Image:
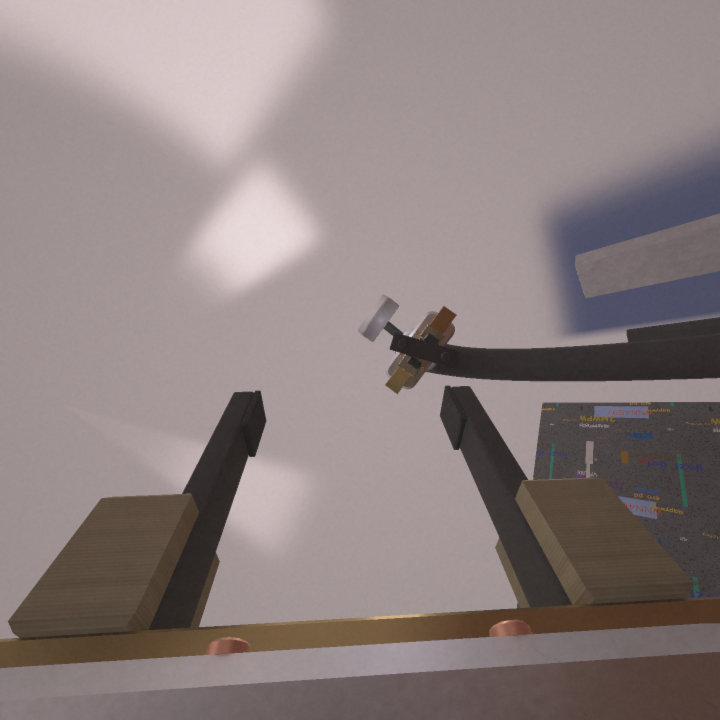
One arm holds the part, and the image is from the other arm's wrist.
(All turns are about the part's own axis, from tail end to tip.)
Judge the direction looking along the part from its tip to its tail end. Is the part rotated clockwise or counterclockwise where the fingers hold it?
counterclockwise
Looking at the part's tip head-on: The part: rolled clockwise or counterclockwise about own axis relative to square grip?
counterclockwise
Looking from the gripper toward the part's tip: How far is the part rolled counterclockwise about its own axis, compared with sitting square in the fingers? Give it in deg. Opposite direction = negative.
-19
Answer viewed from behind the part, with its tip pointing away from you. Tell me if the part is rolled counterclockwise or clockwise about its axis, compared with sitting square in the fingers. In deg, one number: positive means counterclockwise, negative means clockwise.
-19
